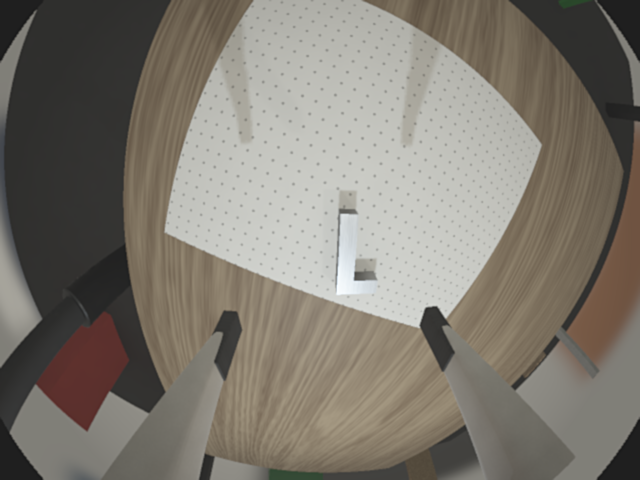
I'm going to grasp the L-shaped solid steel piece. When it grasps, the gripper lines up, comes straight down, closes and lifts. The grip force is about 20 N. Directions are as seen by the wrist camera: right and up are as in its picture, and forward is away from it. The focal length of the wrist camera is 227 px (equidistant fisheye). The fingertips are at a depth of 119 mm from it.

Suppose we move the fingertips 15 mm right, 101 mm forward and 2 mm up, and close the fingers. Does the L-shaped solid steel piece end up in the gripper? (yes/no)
yes

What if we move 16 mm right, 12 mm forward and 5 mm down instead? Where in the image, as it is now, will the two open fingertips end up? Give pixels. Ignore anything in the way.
[272, 322] and [434, 315]

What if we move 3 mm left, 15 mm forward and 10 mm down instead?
[244, 327] and [406, 324]

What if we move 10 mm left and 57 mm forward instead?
[252, 296] and [381, 295]

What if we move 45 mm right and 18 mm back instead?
[319, 337] and [495, 315]

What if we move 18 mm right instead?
[270, 323] and [446, 313]

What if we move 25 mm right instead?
[284, 323] and [456, 312]

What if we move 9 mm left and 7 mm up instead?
[224, 307] and [408, 306]
